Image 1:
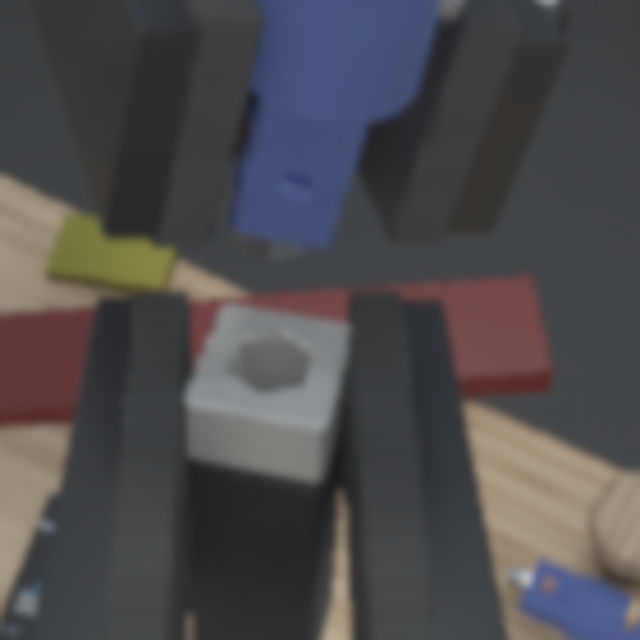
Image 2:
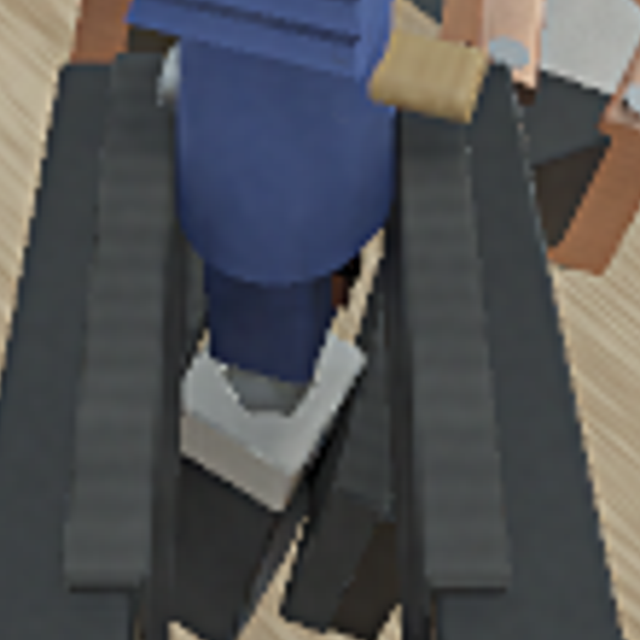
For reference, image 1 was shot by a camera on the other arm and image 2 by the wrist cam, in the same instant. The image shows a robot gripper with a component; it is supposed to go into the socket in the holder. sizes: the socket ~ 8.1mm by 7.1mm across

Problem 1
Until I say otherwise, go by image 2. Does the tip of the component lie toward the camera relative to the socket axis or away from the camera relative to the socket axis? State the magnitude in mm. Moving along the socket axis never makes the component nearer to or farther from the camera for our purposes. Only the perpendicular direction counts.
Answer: Toward, 4 mm
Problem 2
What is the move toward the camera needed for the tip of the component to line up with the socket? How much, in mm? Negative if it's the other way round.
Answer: -4
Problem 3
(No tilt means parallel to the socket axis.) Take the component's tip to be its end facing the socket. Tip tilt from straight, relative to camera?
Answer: 3° toward the camera.
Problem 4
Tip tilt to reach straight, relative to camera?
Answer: 3° away from the camera.
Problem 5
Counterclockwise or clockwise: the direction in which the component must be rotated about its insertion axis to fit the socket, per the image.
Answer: clockwise
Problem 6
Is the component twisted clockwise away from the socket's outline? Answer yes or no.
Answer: No
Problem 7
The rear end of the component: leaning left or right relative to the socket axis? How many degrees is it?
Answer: Left, 11°
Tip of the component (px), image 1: [268, 236]
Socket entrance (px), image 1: [271, 360]
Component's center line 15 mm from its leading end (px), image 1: [308, 98]
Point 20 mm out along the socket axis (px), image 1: [277, 178]
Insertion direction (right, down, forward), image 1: [-0.01, 0.81, 0.59]
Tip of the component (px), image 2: [286, 344]
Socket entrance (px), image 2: [269, 374]
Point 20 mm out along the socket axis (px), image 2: [311, 246]
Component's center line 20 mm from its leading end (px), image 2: [286, 178]
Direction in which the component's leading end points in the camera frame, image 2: [0.01, 0.76, 0.65]
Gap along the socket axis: 11 mm
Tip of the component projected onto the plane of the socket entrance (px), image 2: [264, 412]
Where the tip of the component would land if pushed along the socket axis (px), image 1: [266, 333]
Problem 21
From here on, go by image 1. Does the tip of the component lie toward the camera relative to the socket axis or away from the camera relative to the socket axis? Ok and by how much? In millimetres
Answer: Away, 4 mm
